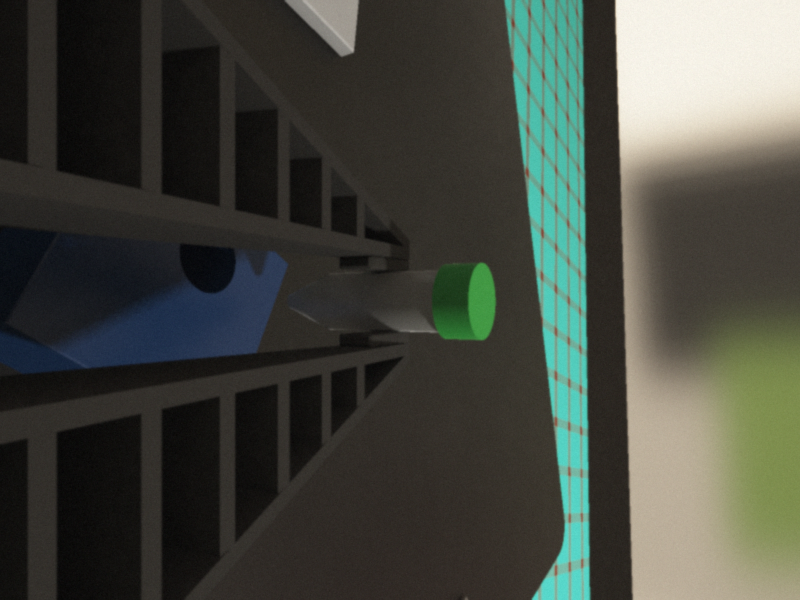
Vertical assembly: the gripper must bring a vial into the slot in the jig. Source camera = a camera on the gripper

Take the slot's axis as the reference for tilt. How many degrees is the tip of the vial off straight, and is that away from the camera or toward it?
2°, toward the camera
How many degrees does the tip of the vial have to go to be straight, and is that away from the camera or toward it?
2°, away from the camera
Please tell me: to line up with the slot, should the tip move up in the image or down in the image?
up
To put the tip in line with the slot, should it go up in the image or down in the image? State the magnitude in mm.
up, 12.0 mm
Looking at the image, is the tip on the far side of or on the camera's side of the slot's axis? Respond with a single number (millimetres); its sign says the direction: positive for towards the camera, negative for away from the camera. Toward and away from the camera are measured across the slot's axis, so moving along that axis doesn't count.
-14.3
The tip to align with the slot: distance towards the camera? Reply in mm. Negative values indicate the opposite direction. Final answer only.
14.3
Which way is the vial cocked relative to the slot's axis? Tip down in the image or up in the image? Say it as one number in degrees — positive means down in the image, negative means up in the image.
-5
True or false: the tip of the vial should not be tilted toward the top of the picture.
True
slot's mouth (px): [209, 256]
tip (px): [291, 301]
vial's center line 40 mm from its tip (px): [455, 301]
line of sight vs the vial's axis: 53°
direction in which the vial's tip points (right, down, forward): [-0.88, 0.00, 0.47]
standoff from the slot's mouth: 8.7 mm
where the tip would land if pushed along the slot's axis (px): [262, 304]
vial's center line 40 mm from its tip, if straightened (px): [451, 284]
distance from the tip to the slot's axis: 18.6 mm
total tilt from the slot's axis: 5°
